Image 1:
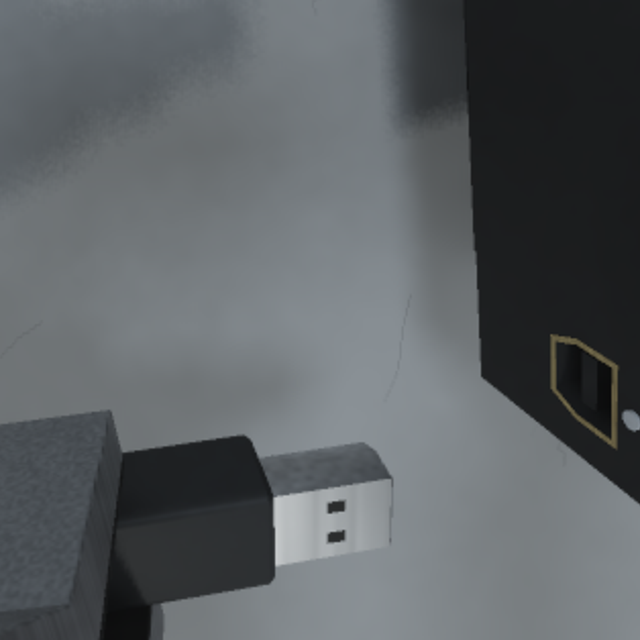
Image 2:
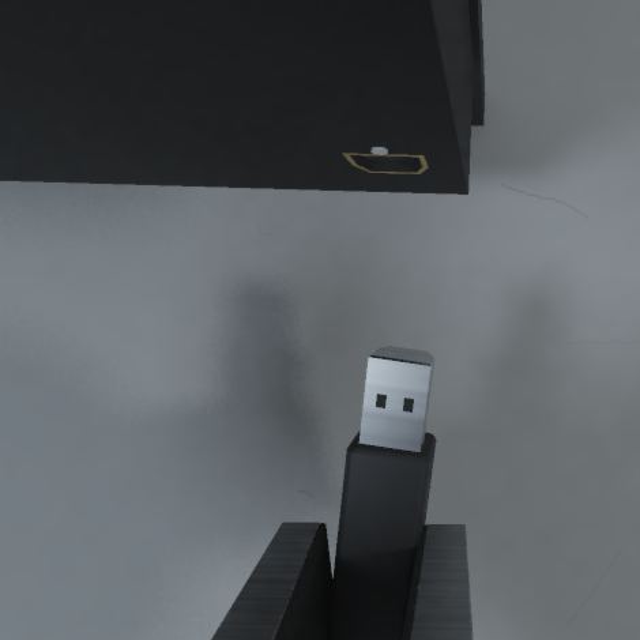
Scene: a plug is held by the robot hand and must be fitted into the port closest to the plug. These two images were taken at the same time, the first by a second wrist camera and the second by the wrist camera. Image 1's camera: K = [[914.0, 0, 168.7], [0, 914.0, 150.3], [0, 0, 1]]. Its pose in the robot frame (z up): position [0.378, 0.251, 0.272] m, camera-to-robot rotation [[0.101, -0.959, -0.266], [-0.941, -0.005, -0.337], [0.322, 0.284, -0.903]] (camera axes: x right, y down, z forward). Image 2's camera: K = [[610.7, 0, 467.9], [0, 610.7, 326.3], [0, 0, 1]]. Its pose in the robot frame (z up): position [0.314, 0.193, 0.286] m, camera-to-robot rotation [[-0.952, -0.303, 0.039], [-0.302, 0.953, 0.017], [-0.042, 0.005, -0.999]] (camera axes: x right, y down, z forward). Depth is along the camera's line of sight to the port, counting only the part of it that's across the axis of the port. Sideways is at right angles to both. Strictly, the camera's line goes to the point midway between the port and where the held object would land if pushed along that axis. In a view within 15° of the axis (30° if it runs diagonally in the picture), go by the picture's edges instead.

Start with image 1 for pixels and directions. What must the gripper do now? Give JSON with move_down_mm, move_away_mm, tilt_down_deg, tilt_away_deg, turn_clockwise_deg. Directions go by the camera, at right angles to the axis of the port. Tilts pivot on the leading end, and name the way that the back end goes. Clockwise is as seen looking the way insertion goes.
{"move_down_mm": -2.1, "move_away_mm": -2.1, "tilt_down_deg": 11, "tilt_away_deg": -2, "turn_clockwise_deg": 0}
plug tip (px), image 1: (378, 487)
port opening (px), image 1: (582, 384)
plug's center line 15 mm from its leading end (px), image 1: (231, 511)
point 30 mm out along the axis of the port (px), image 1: (330, 481)
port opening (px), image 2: (389, 164)
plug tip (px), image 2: (404, 353)
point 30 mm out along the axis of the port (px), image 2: (380, 391)
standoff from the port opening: 25 mm
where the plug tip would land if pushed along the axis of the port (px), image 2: (411, 164)
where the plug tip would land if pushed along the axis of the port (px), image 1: (582, 407)
